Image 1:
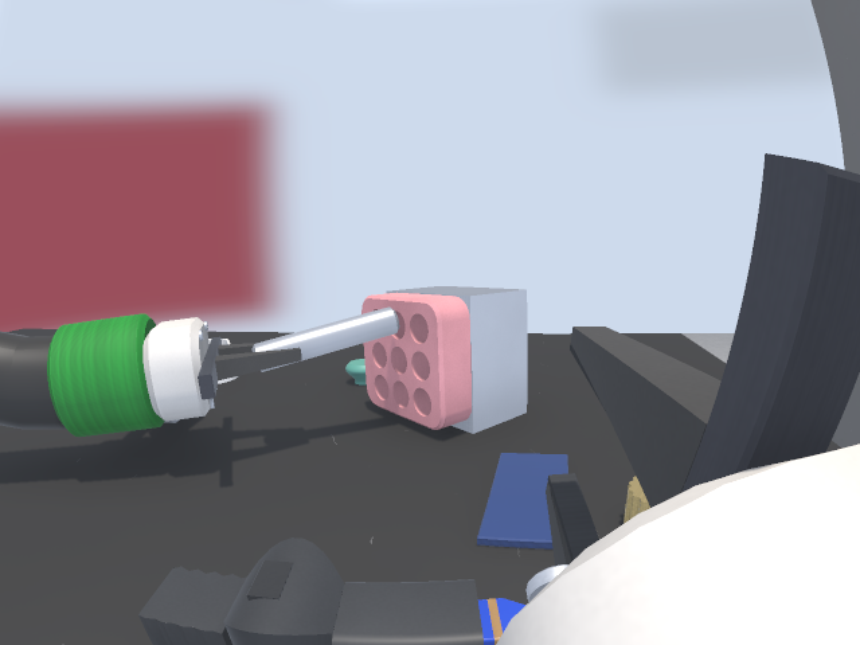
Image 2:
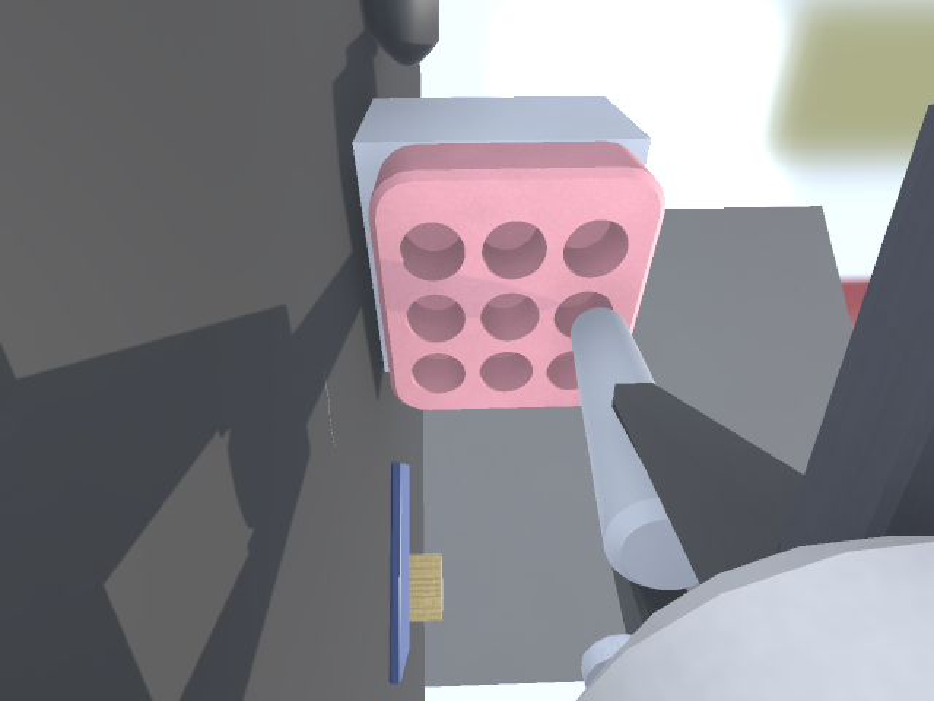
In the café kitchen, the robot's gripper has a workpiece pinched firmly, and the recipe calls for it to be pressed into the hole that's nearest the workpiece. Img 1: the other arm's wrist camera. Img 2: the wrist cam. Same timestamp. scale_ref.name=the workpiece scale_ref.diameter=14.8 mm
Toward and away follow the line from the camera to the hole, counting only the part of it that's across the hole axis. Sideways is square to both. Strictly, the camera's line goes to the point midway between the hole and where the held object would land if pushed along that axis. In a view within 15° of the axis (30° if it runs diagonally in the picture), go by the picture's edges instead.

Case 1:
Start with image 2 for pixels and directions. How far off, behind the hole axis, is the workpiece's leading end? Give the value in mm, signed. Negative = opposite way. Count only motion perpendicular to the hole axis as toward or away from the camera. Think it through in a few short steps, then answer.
Image 2: tip at (598, 331), hole at (583, 316)
Image 1: tip at (395, 319), hole at (396, 325)
Let g be the gap along the axis, d the offset away from image 2's camera, and s the offset to the right in image 2
s ≈ 2.1 mm
In image 2 it looks 5.2 mm out along the axis: 0.63 g + 0.78 d - 0.01 s = 5.2
In image 1 it looks 0.2 mm out along the axis: 0.83 g - 0.54 d + 0.15 s = 0.2
Solving: g = 2.8 mm, d = 4.5 mm
Answer: +4.5
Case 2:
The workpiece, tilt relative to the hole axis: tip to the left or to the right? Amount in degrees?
2 degrees right
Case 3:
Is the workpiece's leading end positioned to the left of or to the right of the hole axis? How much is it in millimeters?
2.1 mm right
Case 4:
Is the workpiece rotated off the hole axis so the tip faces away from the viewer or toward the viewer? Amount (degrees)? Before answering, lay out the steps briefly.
If it were straight, the workpiece would be seen about 41° from end-on
It's seen about 22° from end-on
Its rear end leans 41 - 22 = 19° toward the viewer, so its tip points away from the viewer
Answer: 19 degrees away
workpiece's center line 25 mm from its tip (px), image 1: (351, 331)
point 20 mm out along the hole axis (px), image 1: (365, 330)
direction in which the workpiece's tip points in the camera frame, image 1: [0.91, -0.26, 0.34]
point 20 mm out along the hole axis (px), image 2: (602, 365)
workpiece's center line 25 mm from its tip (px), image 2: (610, 371)
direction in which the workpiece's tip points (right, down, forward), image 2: [0.14, -0.37, 0.92]
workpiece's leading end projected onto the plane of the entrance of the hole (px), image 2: (595, 325)
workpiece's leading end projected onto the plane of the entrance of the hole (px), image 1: (399, 318)
